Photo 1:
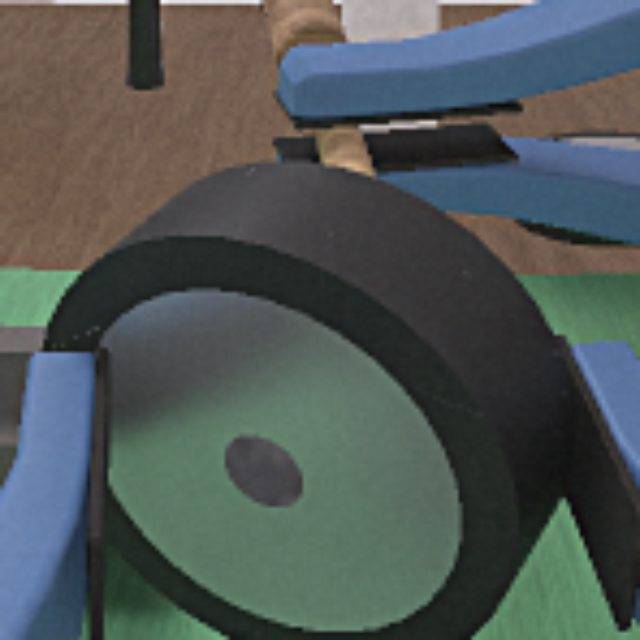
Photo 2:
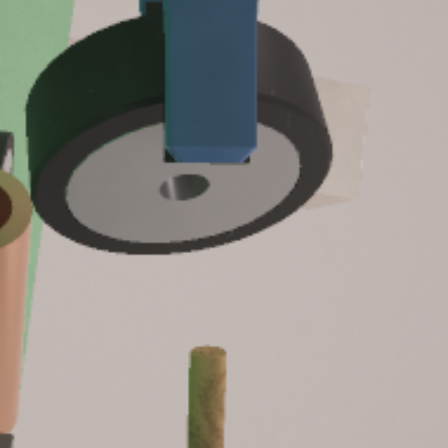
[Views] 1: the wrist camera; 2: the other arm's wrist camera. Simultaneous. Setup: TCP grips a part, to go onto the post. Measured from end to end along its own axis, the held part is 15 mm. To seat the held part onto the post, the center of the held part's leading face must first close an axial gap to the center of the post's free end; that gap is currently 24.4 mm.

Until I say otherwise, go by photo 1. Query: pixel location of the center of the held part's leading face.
[341, 380]
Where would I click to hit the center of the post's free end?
[368, 236]
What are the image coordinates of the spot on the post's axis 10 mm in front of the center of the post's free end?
[381, 278]
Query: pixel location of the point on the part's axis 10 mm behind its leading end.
[291, 439]
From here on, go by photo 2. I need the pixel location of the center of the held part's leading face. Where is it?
[184, 187]
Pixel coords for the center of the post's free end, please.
[208, 349]
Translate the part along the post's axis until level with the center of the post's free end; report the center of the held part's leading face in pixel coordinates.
[182, 341]
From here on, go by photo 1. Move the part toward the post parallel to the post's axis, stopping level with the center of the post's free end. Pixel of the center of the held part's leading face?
[315, 264]
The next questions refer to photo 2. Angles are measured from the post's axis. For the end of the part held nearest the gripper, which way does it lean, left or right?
left
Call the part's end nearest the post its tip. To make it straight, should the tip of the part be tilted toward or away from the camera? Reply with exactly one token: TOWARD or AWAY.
AWAY
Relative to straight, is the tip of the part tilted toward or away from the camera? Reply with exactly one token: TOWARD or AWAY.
TOWARD
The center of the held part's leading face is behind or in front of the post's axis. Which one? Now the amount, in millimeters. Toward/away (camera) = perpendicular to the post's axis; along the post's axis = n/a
behind, 5.1 mm
